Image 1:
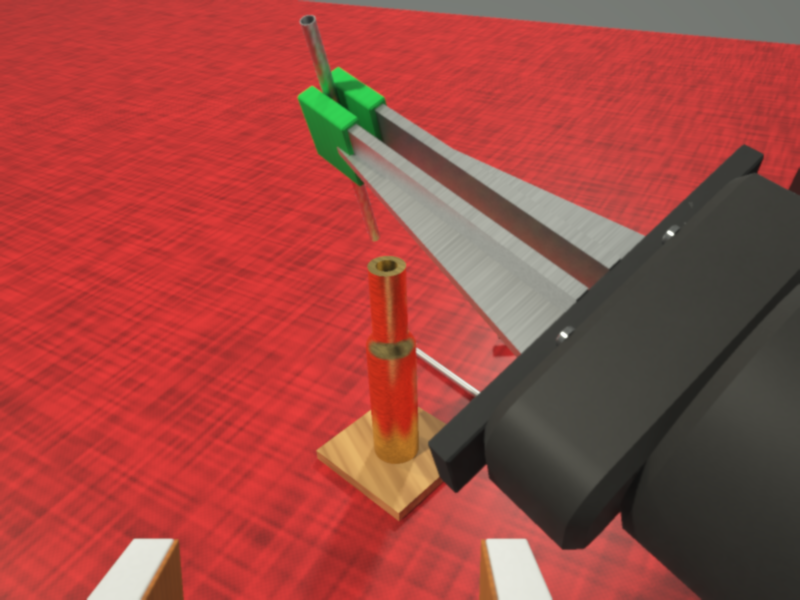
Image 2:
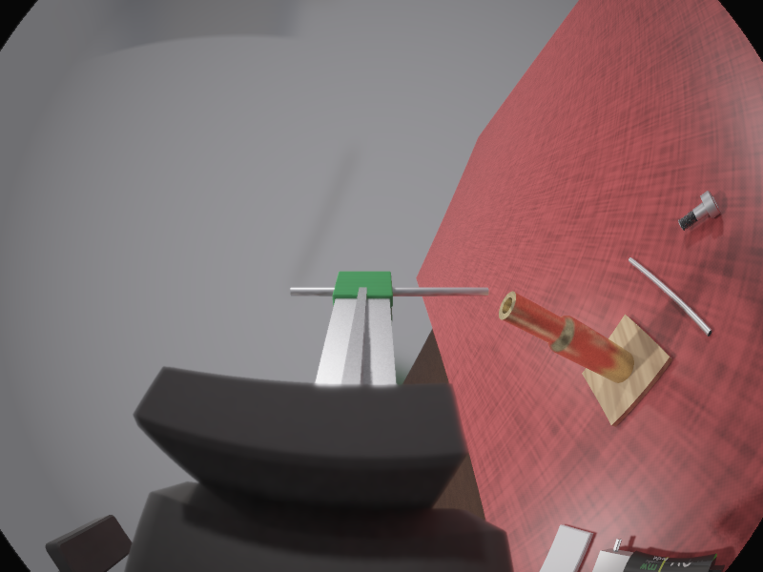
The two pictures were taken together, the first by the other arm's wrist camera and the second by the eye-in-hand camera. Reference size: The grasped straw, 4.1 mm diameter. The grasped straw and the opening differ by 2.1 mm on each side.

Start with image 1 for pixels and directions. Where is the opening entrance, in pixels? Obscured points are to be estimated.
[386, 265]
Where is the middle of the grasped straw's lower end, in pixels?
[374, 236]
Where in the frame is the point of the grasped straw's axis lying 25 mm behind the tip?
[361, 192]
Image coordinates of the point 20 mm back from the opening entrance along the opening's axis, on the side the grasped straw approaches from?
[384, 218]
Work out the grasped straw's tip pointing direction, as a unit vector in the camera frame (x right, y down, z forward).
[0.16, 0.52, 0.84]
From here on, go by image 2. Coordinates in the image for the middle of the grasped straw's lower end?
[487, 291]
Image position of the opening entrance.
[507, 305]
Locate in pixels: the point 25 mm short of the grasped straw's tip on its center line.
[437, 291]
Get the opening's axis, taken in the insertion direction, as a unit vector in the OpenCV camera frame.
[0.91, 0.41, -0.01]
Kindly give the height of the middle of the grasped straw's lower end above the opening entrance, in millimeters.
10 mm
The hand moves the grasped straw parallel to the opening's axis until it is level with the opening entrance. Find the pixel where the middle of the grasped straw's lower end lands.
[504, 300]
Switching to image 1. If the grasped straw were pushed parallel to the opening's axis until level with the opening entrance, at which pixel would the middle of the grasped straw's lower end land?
[376, 260]
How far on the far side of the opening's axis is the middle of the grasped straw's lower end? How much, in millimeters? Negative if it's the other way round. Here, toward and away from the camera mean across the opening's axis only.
+4
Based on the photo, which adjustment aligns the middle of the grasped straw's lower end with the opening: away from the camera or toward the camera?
toward
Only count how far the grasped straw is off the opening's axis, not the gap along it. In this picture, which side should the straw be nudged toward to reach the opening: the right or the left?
It should be nudged toward the right.
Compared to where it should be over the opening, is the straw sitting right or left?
left
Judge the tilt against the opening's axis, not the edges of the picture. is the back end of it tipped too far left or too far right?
left
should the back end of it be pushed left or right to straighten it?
right
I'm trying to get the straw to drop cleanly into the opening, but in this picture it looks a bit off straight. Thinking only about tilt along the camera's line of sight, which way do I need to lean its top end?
Away from the camera
